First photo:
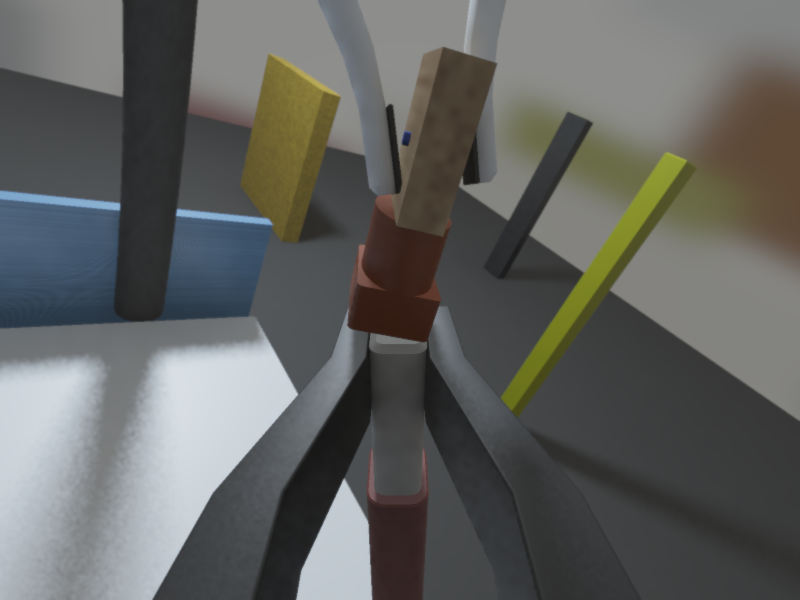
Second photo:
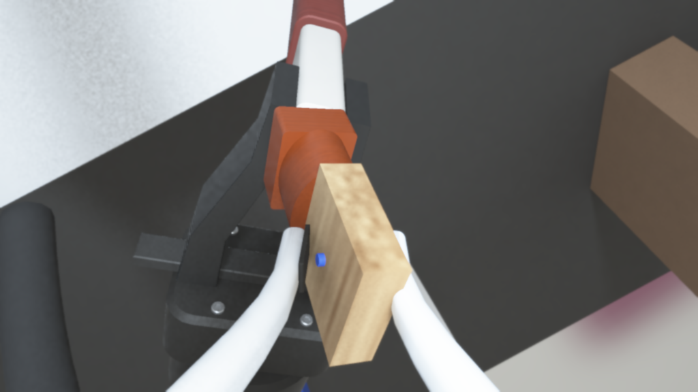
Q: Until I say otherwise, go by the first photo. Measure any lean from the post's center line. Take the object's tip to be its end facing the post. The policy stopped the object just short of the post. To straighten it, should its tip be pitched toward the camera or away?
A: Its tip should be pitched away from the camera.
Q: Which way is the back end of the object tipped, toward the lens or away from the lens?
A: Away from the lens
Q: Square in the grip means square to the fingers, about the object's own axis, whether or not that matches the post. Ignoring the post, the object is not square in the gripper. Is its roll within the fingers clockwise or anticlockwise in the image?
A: Clockwise
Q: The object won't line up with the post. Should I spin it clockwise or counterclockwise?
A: Spin it 3.4° clockwise.
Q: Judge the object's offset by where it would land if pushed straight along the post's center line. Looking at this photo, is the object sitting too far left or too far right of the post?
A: It's sitting too far left.
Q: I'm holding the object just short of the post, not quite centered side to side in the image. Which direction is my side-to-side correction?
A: Rightward.
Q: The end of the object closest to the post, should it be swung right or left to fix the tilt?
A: It should be swung right.
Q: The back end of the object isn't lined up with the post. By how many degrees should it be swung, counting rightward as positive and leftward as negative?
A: -14.1°
